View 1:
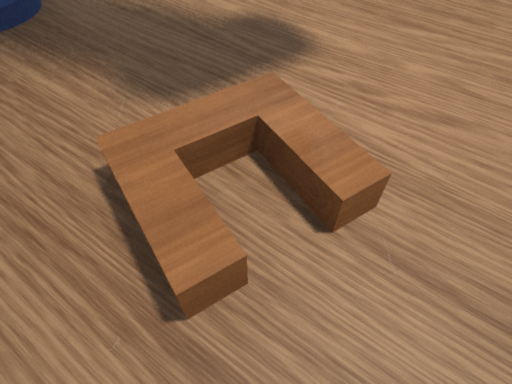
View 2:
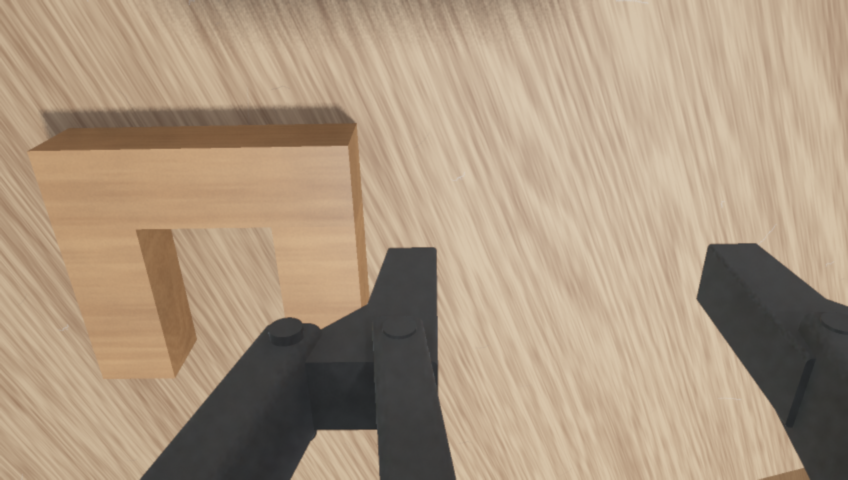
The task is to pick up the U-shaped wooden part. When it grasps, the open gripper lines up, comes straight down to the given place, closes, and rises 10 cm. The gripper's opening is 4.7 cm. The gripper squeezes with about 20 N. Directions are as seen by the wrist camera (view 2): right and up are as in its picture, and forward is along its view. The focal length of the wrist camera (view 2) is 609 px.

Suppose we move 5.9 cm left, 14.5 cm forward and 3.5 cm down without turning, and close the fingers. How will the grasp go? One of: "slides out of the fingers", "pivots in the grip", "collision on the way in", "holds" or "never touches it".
holds

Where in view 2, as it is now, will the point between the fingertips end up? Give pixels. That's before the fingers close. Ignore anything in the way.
[343, 339]

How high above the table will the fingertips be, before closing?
1.5 cm

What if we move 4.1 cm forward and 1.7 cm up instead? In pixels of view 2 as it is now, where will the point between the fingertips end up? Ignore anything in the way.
[528, 196]

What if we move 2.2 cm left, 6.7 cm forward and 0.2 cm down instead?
[437, 269]

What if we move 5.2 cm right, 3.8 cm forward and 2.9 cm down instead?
[746, 386]

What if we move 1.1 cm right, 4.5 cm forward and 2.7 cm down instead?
[568, 370]

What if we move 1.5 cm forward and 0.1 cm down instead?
[551, 273]

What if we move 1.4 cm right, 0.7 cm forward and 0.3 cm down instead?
[633, 287]

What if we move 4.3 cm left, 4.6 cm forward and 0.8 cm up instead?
[357, 231]
